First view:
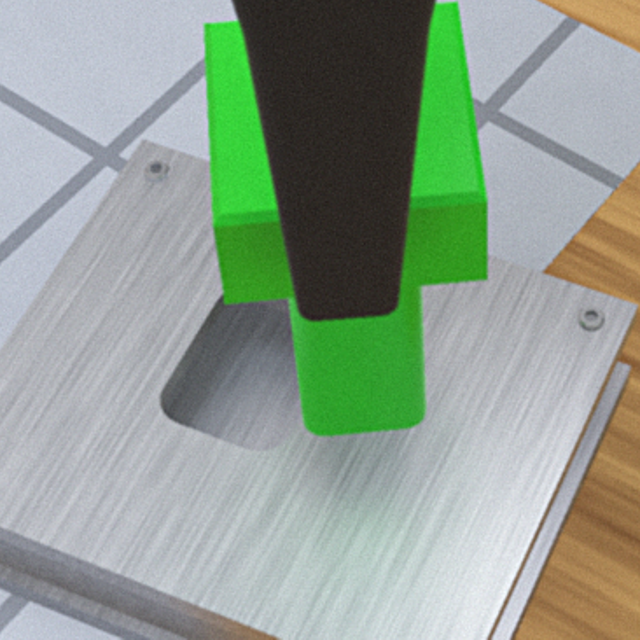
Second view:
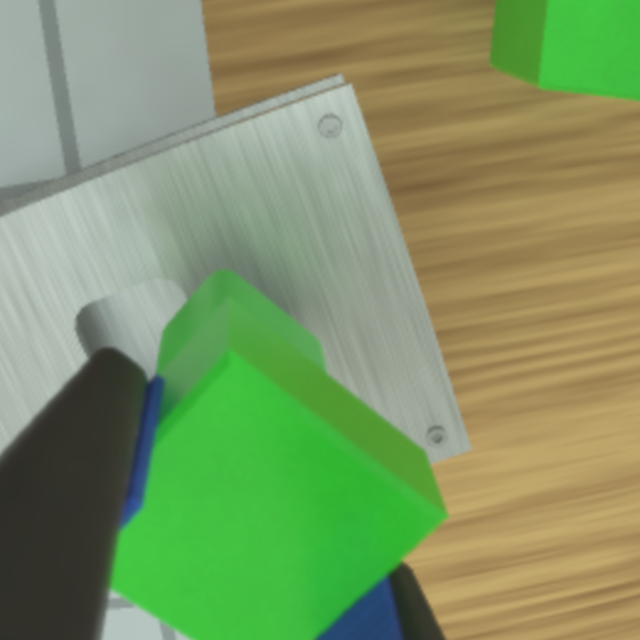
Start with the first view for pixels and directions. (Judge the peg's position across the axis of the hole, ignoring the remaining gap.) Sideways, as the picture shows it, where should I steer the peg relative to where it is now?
Further left

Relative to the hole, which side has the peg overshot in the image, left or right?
Right

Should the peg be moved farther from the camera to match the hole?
Yes

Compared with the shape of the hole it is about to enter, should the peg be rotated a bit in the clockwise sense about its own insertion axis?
Yes

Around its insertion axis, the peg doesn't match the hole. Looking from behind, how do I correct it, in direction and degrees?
Clockwise by 29°

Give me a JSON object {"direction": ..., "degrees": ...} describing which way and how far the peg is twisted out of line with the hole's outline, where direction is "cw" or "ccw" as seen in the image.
{"direction": "ccw", "degrees": 29}
